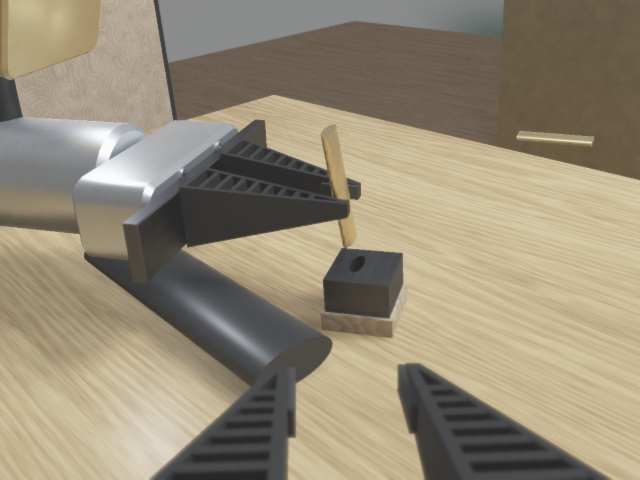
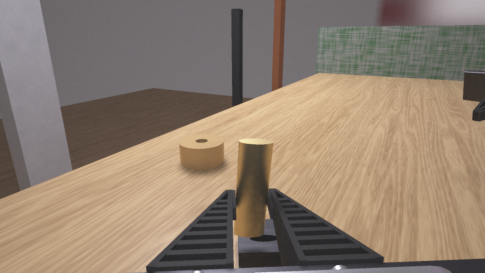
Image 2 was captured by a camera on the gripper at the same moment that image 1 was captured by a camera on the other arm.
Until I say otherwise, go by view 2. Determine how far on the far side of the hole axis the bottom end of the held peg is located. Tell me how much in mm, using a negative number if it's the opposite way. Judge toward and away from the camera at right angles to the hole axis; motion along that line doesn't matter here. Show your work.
View 2: bottom at x=248, y=233, hole at x=264, y=238
View 1: bottom at x=349, y=239, hole at x=357, y=263
Let g be the gap along the axis, d the offset away from view 2's camera, and s the offset to the right in view 2
s ≈ -7.3 mm
In view 2 it looks 1.8 mm out along the axis: 0.8 g + 0.6 d + 0.02 s = 1.8
In view 1 it looks -2.7 mm across the axis (right is positive): 0.94 d - 0.35 s = -2.7
Solving: g = 6.6 mm, d = -5.6 mm
=> -5.6
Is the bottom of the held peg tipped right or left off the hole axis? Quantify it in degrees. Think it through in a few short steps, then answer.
Bottom at x=248, y=233
30 mm back along its center line: x=253, y=178
If it were straight, that would be at x=249, y=174
The difference has a component of 4.1 px right
At about 2.33 px/mm, that's 4.1 / 2.33 = 1.8 mm
Its top leans asin(1.8 / 30) = 3° that way, so its bottom points left
=> left, 3 degrees
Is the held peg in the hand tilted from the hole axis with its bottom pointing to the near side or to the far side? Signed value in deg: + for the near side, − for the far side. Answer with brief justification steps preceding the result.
If it were straight, the held peg would be seen about 54° from end-on
It's seen about 48° from end-on
Its top leans 54 - 48 = 6° to the near side, so its bottom points to the far side
=> -6
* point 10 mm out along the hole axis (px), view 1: x=356, y=241
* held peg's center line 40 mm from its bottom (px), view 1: x=332, y=149
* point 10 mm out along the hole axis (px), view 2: x=264, y=220
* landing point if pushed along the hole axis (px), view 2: x=248, y=245
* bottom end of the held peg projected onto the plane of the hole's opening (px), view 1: x=350, y=254
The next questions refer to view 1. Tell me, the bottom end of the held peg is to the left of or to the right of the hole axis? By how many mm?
left, 2.7 mm
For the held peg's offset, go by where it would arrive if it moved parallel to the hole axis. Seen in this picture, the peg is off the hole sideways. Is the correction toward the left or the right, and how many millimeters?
Toward the right, 2.7 mm
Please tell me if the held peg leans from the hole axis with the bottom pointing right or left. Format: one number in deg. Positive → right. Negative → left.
7
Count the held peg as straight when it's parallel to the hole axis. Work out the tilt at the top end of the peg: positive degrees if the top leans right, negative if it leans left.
-7°
